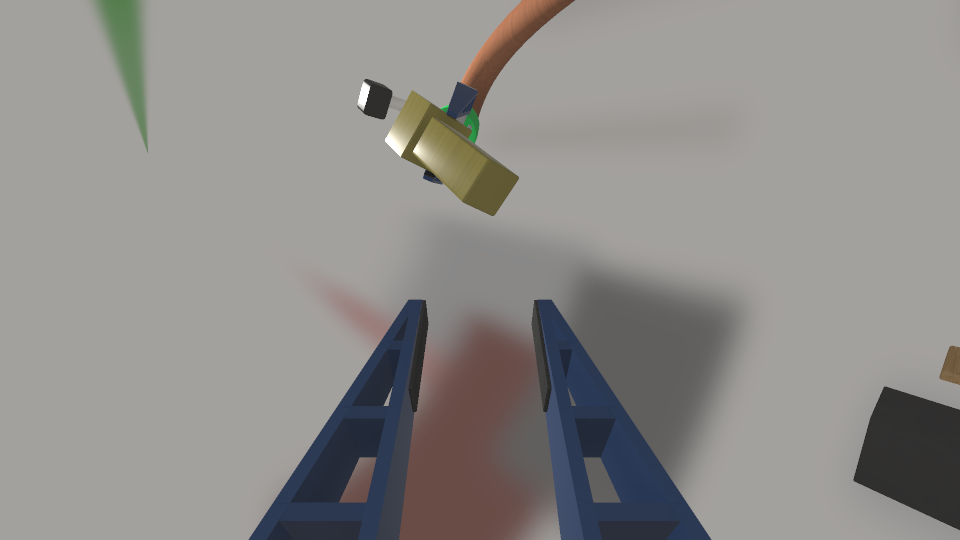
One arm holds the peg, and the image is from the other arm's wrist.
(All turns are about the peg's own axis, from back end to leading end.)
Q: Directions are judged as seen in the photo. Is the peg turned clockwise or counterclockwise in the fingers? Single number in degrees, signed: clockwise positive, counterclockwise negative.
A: 12
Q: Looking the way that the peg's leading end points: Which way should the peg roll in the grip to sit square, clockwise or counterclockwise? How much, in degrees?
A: 12° clockwise
